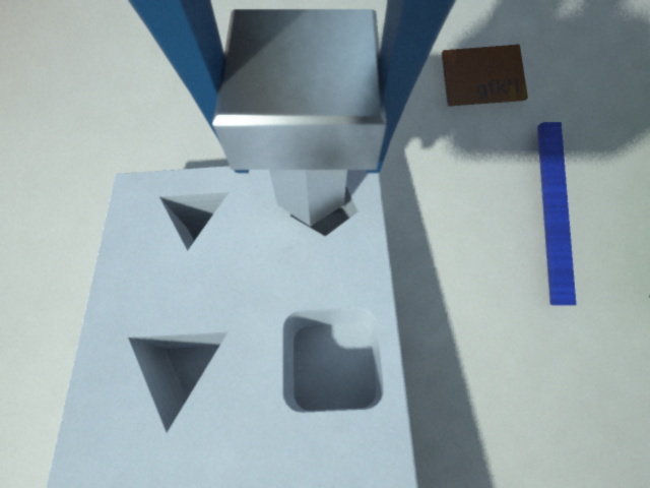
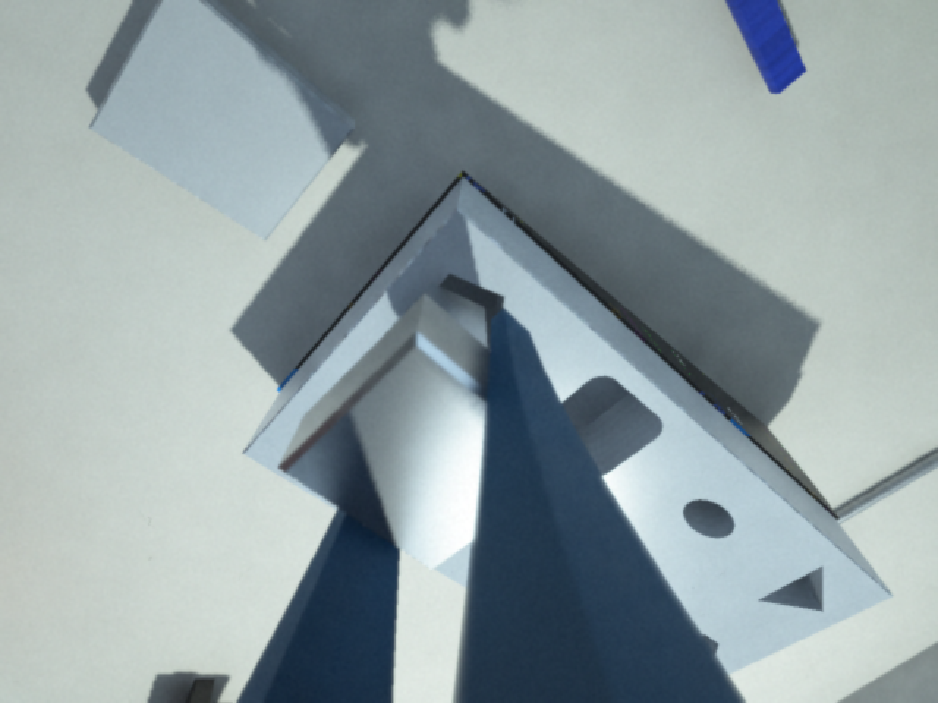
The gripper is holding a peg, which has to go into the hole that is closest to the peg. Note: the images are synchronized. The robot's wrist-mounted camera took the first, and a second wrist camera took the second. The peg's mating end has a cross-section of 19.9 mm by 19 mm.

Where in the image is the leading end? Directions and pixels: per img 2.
(441, 327)
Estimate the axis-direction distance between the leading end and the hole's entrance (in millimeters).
1.8 mm
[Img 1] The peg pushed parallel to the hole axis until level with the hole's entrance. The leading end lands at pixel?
(311, 198)
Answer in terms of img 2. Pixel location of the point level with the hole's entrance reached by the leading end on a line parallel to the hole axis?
(442, 324)
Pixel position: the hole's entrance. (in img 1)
(323, 204)
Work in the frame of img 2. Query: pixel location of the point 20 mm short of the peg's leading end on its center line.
(436, 372)
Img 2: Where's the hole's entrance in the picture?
(461, 319)
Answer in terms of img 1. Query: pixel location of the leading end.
(310, 195)
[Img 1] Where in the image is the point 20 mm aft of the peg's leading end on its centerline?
(307, 153)
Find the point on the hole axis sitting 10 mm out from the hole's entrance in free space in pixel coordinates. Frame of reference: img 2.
(459, 340)
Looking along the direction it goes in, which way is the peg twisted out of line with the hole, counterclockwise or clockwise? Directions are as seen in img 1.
It's twisted 2.6° clockwise out of line.
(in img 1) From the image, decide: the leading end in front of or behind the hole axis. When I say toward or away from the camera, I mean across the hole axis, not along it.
behind
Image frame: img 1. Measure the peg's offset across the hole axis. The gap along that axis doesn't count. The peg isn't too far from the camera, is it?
Yes, it is.
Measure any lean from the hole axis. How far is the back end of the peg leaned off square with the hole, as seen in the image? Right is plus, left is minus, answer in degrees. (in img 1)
2.8°
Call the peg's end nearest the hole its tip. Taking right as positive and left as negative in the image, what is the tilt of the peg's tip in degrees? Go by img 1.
-2.8°
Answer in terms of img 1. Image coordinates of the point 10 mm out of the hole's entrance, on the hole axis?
(321, 186)
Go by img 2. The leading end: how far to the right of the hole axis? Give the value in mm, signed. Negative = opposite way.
-4.0
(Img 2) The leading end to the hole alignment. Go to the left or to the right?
right
